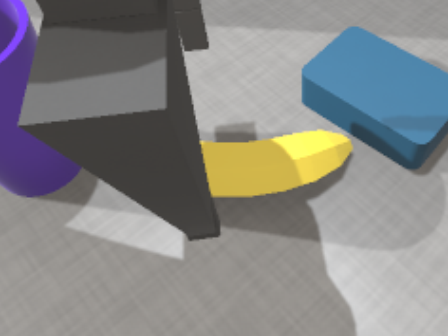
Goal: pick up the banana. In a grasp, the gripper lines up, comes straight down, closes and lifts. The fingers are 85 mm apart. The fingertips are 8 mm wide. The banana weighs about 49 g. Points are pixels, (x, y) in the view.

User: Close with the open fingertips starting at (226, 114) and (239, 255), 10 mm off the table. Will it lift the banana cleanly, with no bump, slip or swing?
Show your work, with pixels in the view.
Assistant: Way in: clear.
The fingers overlap it by 17 mm from their tips.
Width at the pads: 31 mm
Once gripped, the pads press on it about 10° from head-on.
Weight: about 49 g
Center of mass: (249, 164), 10 mm horizontally from the middle of where it's gripped
The pads can hold that.
Answer: Yes.
